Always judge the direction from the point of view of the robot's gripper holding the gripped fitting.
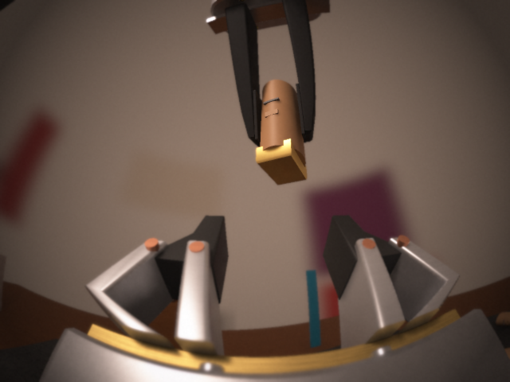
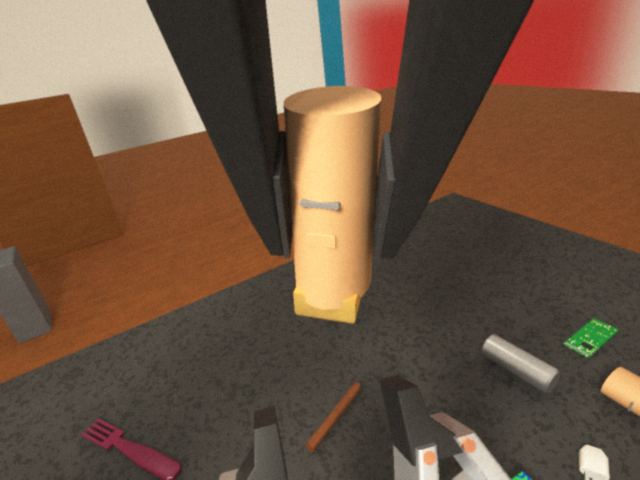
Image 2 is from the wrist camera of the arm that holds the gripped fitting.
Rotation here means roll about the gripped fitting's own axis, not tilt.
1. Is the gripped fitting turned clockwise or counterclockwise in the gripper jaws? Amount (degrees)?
Clockwise, 11.9°
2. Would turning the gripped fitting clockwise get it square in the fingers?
No
